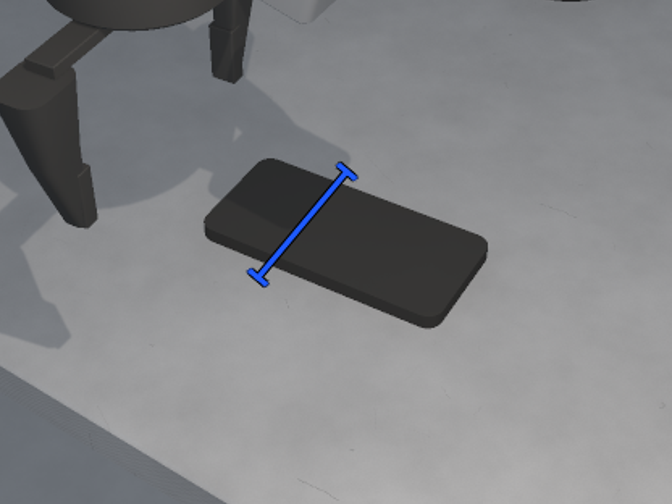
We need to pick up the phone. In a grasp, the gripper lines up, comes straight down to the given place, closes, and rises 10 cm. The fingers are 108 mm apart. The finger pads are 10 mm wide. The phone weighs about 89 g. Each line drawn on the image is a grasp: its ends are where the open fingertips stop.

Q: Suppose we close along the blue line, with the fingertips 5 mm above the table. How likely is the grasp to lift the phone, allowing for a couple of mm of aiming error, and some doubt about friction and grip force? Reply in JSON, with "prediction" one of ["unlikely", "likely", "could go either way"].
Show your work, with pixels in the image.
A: Open fingertips: (257, 277) and (346, 171)
Way in: clear.
The fingers overlap it by 5 mm from their tips.
Width at the pads: 75 mm
Once gripped, the pads press on it head-on.
Weight: about 89 g
Center of mass: (344, 238), 28 mm horizontally from the middle of where it's gripped
The pads can hold that.
Answer: {"prediction": "likely"}
